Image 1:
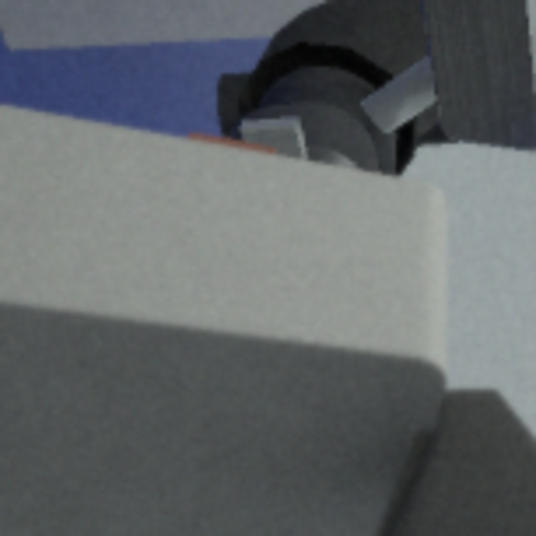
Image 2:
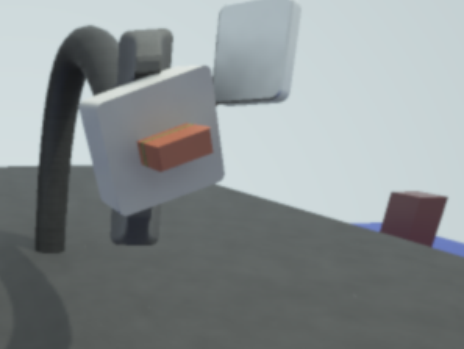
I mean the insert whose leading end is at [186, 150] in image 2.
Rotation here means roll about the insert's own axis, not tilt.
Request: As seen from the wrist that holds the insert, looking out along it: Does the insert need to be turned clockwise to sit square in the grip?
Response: no

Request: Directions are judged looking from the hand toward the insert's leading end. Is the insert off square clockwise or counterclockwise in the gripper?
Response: clockwise

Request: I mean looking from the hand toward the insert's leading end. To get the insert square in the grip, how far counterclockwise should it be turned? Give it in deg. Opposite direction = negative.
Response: +19
